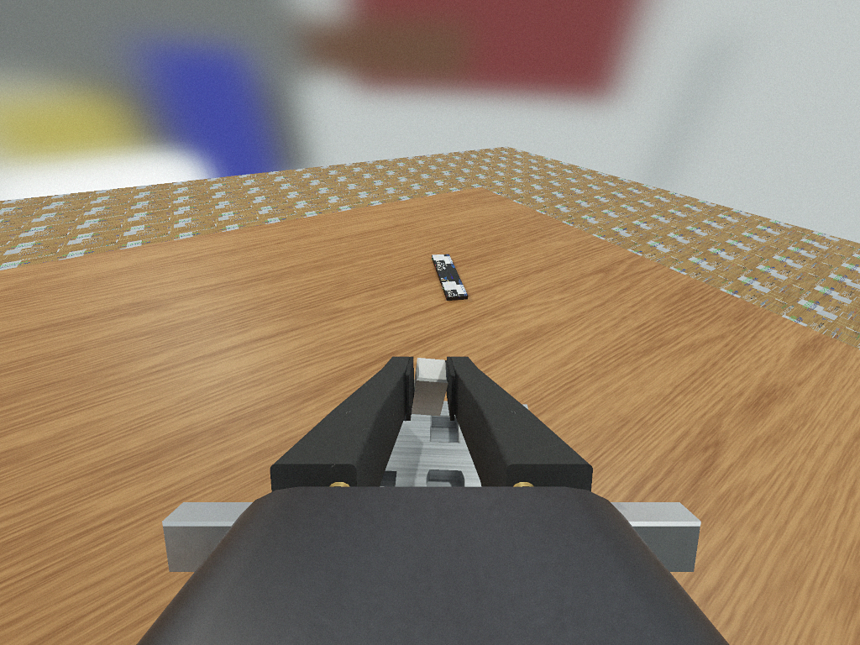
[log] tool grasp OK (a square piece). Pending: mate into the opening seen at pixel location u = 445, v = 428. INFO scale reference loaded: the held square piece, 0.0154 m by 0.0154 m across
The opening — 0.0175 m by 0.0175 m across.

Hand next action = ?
Tilt the square piece's tail end 5.2° left and 2.4° toward the camera, pivoting on its leading end. Shift the square piece 12.5 mm right and 7.7 mm away from the camera. Then guide it straight in.
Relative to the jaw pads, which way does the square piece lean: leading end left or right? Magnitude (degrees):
Left, 7.1°
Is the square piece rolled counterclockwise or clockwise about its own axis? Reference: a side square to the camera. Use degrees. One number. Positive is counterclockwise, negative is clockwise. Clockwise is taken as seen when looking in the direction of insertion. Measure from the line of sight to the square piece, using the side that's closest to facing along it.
8.1
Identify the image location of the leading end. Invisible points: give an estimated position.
(425, 404)
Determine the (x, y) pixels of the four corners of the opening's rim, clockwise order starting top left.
(431, 415), (458, 416), (459, 441), (431, 440)
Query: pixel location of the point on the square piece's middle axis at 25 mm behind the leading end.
(431, 373)
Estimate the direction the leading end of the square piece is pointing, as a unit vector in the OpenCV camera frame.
[-0.12, 0.78, 0.61]
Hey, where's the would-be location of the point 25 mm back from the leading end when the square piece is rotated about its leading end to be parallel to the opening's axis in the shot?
(426, 374)
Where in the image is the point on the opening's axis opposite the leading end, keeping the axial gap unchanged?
(448, 394)
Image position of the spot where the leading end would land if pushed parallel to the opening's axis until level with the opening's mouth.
(424, 437)
